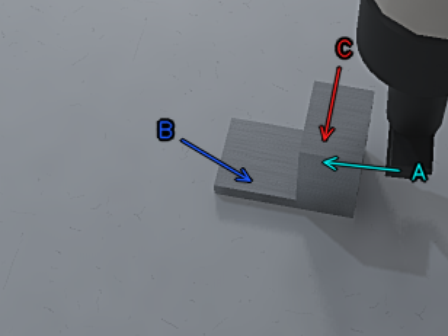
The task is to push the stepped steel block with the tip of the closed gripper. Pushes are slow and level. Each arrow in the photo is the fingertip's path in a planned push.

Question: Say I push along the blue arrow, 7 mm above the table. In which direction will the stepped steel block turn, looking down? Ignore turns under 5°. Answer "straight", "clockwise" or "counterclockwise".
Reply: counterclockwise
